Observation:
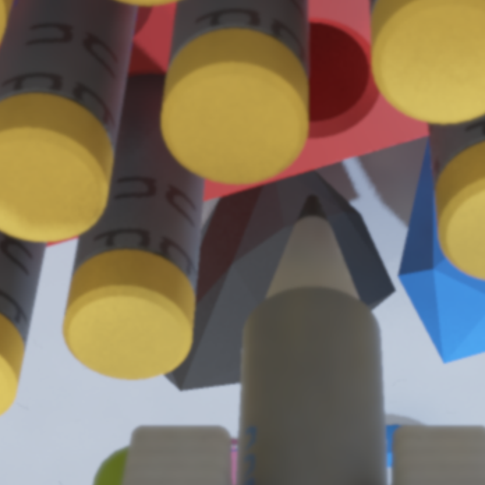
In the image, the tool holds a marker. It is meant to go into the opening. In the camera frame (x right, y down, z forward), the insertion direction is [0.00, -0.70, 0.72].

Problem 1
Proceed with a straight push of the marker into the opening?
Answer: Yes. It's lined up and straight, so push it straight in.
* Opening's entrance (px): (311, 80)
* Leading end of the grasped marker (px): (312, 199)
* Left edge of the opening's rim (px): (252, 80)
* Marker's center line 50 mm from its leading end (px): (311, 467)
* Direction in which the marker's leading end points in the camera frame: [0.00, -0.70, 0.72]
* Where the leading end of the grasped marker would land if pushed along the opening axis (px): (312, 80)
